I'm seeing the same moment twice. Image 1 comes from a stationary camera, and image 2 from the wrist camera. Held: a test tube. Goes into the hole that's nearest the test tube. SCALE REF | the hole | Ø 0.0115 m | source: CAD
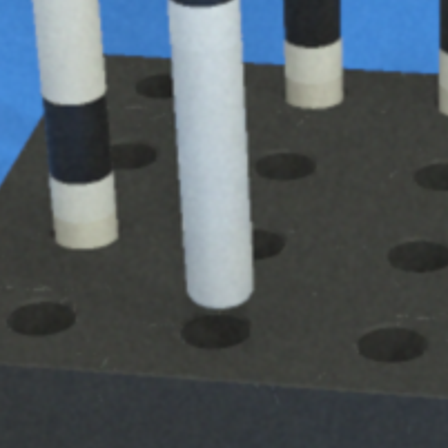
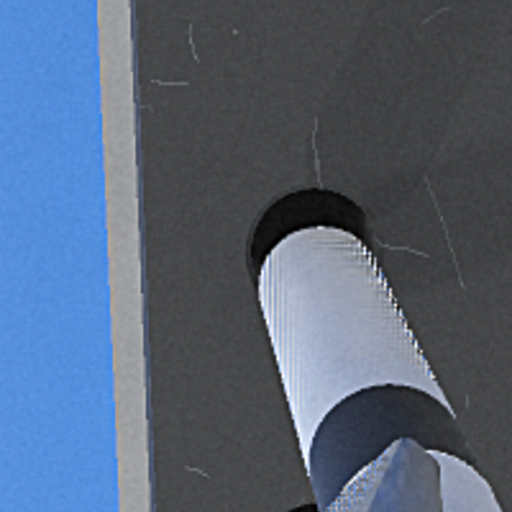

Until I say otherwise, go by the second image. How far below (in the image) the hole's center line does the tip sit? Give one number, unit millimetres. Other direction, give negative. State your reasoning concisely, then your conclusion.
Tip at (319, 285), hole at (314, 252)
Gap along the axis ≈ 7.2 mm
Pushed straight in, it lands at (312, 267)
Its miss has a component of 14.5 px down in the image
Scale that way ≈ 10.87 px/mm
Offset = 14.5 / 10.87 = 1.3 mm
Final answer: 1.3
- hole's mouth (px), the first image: (215, 329)
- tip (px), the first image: (220, 292)
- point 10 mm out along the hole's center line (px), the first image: (212, 276)
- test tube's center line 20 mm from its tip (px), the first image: (214, 184)
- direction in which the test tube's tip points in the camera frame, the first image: [0.01, 0.81, 0.58]
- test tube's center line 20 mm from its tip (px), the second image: (341, 341)
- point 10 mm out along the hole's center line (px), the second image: (324, 277)
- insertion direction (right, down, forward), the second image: [-0.13, -0.32, 0.94]
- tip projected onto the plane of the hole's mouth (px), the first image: (222, 330)
